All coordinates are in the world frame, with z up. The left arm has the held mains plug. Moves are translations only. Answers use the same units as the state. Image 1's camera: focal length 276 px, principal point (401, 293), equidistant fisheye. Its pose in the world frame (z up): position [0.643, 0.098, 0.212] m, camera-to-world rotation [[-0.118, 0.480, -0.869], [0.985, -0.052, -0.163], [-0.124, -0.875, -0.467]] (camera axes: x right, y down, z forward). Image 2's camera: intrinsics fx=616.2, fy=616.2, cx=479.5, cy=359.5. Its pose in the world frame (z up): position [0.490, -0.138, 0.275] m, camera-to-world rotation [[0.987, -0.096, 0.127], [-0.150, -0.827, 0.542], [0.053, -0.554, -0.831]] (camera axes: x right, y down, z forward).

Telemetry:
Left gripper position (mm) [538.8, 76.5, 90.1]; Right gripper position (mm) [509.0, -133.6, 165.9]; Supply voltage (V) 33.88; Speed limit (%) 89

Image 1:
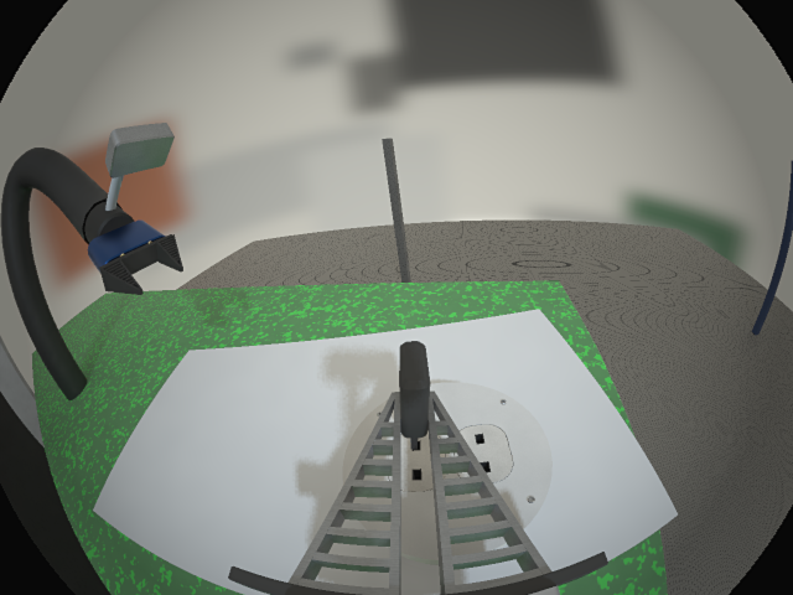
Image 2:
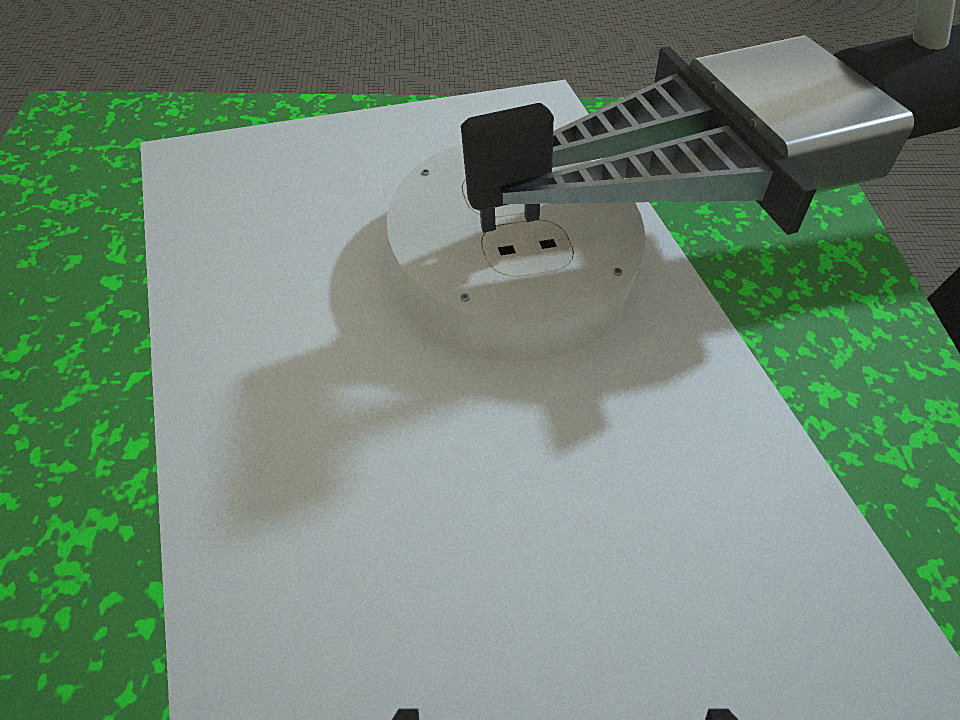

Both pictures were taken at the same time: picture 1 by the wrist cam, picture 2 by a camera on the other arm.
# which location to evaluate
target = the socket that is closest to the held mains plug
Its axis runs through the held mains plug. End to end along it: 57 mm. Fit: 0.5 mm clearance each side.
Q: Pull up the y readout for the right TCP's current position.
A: -133.6 mm

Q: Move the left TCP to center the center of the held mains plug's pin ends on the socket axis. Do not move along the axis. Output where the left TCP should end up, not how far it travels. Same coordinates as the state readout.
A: [549.6, 77.9, 90.1]

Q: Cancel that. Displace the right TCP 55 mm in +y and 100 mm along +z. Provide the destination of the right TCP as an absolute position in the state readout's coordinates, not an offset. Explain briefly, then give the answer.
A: Now at [509.0, -133.6, 165.9]
Move by [0.0, 55.0, 100.0]
x: 509.0 + 0.0 = 509.0
y: -133.6 + 55.0 = -78.6
z: 165.9 + 100.0 = 265.9
Answer: [509.0, -78.6, 265.9]
